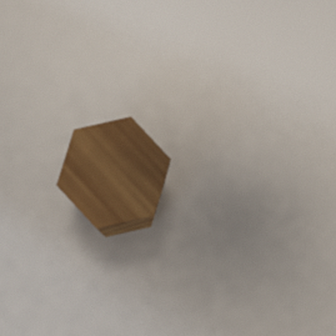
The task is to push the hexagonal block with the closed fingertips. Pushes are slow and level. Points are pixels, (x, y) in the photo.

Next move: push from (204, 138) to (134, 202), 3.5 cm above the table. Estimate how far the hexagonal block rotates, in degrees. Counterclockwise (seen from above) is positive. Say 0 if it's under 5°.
-45
